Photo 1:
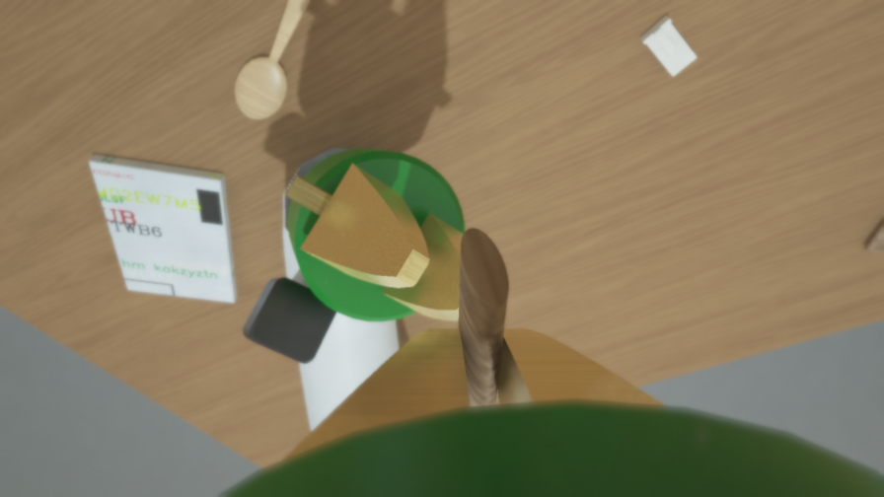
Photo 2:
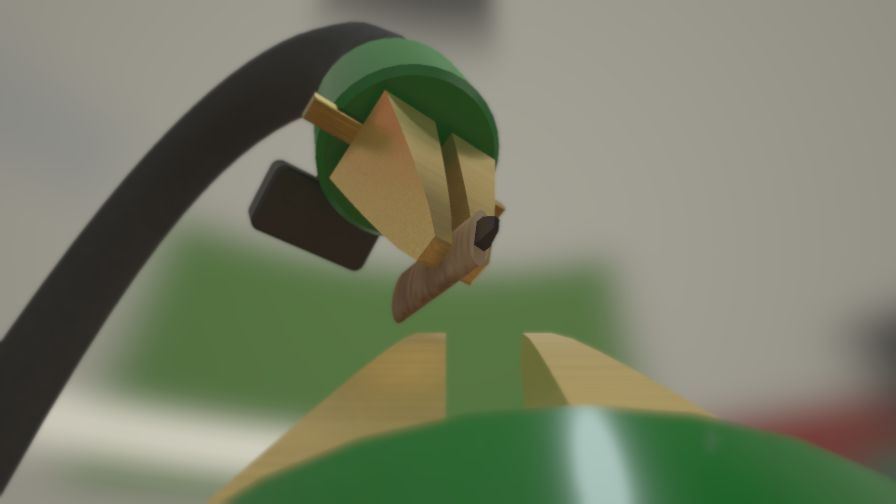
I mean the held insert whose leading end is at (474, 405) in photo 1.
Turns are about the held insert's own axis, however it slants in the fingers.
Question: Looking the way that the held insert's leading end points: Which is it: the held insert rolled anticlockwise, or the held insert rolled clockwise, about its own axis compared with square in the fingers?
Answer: Anticlockwise
